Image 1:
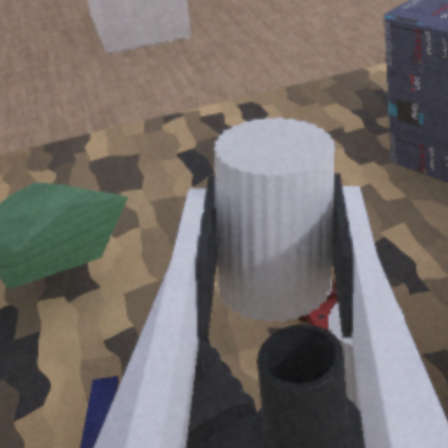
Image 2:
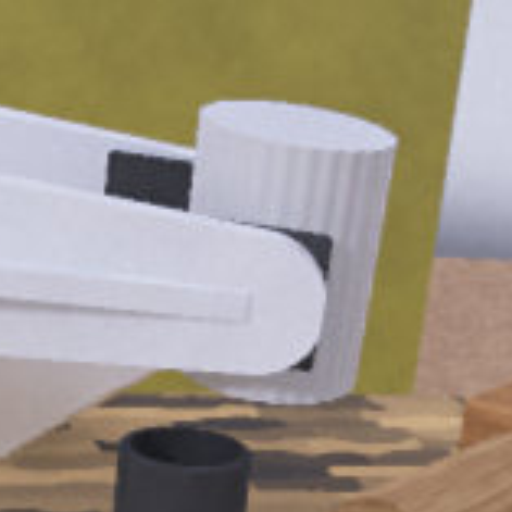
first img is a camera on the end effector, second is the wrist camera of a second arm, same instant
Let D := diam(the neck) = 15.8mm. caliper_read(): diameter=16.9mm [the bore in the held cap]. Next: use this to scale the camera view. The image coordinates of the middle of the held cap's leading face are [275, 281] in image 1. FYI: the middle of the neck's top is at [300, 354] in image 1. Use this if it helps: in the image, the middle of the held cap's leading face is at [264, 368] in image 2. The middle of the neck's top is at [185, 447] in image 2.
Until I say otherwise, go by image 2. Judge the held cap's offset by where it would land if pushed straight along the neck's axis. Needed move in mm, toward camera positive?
4 mm

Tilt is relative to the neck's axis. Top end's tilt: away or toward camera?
toward

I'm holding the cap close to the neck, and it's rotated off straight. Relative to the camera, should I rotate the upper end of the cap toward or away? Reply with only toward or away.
away

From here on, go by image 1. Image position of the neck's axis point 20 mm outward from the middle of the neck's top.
[291, 259]

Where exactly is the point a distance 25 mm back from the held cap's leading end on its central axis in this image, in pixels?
[274, 160]

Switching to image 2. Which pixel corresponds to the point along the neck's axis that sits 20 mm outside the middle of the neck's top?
[201, 278]

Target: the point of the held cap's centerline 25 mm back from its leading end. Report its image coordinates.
[294, 154]

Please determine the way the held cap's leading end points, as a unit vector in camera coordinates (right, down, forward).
[-0.15, 0.87, 0.48]

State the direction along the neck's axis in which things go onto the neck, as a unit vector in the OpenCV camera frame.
[-0.12, 0.90, 0.41]

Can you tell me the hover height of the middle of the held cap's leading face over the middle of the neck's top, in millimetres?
9 mm

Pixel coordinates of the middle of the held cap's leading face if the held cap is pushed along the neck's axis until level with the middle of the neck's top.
[255, 444]

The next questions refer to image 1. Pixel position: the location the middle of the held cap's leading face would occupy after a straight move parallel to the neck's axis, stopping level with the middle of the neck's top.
[278, 323]
